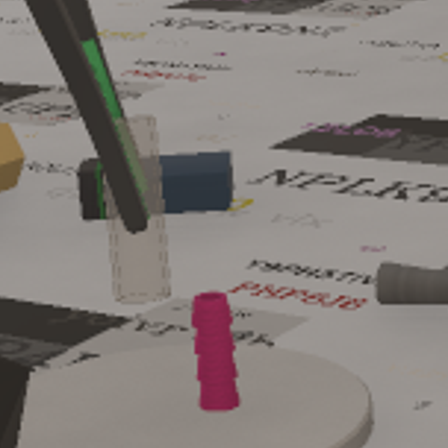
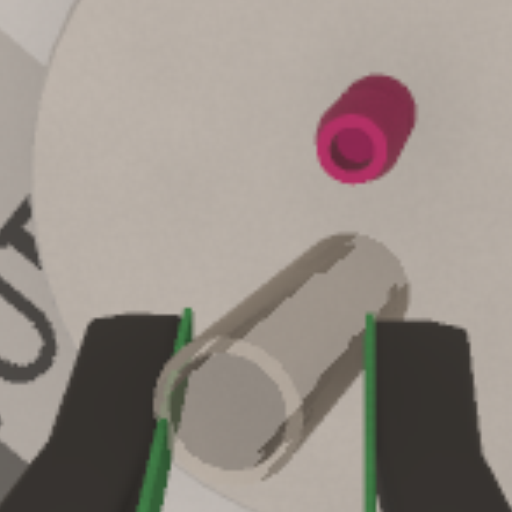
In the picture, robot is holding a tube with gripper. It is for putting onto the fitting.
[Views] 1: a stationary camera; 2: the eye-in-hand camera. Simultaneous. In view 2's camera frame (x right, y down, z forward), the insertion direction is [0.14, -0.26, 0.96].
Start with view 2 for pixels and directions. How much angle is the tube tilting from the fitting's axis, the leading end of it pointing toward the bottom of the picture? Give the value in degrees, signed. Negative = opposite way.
1
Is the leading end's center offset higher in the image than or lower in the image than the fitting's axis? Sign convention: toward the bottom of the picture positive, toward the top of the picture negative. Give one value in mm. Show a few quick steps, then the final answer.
Leading end at (352, 290), fitting at (351, 149)
Gap along the axis ≈ 1.2 mm
Pushed straight on, it lands at (353, 286)
Its miss has a component of 136.7 px toward the bottom of the picture
Scale that way ≈ 10.67 px/mm
Offset = 136.7 / 10.67 = 12.8 mm
=> 12.8
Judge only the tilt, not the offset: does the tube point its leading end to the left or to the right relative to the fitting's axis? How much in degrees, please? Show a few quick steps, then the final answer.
Leading end at (352, 290)
30 mm back along its center line: (248, 391)
If it were straight, that would be at (301, 400)
The difference has a component of 54.1 px to the left
At about 13.78 px/mm, that's 54.1 / 13.78 = 3.9 mm
Its tail end leans asin(3.9 / 30) = 7° that way, so its leading end points to the right
=> 7° right
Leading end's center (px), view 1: (142, 297)
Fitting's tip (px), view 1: (209, 296)
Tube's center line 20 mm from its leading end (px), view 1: (133, 195)
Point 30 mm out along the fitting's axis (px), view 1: (196, 146)
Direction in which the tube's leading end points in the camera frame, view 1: [0.07, 0.98, 0.18]
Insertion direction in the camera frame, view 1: [0.06, 0.95, 0.31]
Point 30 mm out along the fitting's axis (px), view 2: (300, 222)
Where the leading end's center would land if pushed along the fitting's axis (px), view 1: (143, 303)
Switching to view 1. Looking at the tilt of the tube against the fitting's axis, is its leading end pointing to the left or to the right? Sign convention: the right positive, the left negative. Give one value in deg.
-1
